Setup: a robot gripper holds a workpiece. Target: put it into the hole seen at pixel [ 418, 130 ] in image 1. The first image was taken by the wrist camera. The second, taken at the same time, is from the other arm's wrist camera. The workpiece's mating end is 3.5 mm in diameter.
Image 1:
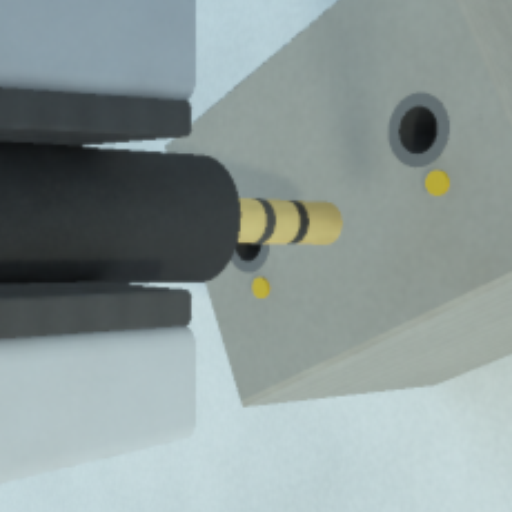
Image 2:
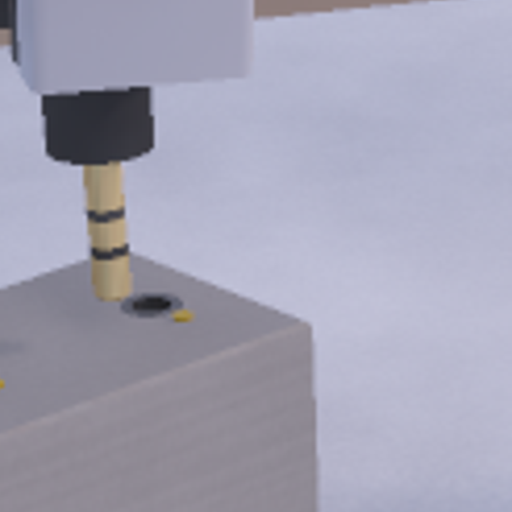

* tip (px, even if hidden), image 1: (330, 223)
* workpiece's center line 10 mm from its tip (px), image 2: (104, 191)
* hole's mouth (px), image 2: (151, 305)
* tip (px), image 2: (112, 297)
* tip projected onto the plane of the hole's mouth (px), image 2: (116, 341)
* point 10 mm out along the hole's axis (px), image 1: (328, 125)
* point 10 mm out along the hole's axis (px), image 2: (144, 204)
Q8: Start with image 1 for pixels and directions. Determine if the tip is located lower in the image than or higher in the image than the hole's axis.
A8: lower
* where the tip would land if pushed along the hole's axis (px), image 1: (368, 223)
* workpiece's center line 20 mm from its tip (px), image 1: (133, 216)
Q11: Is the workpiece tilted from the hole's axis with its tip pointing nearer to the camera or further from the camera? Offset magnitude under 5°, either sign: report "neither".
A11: neither
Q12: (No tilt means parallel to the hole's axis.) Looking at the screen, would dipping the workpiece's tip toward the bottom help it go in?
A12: No
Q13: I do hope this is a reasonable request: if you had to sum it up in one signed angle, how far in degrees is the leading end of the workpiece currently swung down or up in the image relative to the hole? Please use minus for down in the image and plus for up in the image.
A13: -2°
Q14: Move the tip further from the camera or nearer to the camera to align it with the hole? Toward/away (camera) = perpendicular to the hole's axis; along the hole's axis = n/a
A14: nearer
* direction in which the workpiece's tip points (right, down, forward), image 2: [0.06, 0.85, 0.52]
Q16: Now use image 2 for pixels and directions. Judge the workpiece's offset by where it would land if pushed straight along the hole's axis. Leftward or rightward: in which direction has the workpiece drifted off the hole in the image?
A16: Leftward
